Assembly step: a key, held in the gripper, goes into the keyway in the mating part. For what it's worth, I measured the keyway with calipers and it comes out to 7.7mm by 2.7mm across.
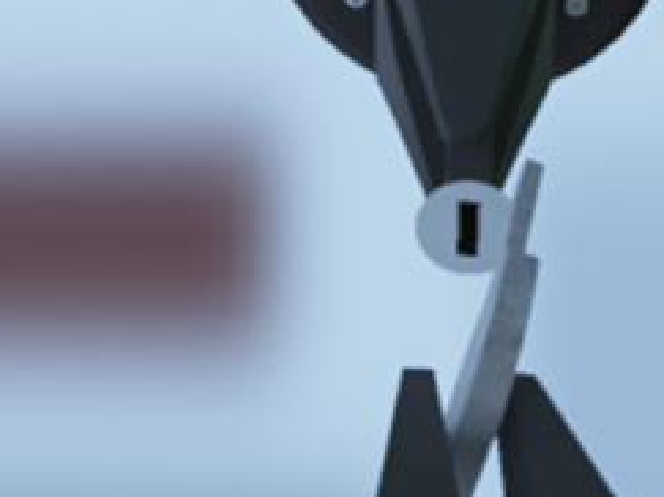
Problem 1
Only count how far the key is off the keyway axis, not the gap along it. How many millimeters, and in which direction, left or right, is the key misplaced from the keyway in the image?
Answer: 7.6 mm, right
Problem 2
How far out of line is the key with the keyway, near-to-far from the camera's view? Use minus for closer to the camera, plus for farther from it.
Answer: -8.1 mm
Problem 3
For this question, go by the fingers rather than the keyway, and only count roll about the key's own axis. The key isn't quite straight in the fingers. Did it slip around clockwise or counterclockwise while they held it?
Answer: It slipped around clockwise, 10 degrees.
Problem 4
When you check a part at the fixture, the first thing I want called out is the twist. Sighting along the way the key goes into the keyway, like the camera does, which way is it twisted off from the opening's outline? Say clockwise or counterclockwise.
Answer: clockwise
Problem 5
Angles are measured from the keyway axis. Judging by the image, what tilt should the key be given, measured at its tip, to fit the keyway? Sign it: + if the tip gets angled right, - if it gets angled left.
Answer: -9°
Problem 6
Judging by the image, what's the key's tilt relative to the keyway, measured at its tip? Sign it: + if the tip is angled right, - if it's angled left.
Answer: 9°
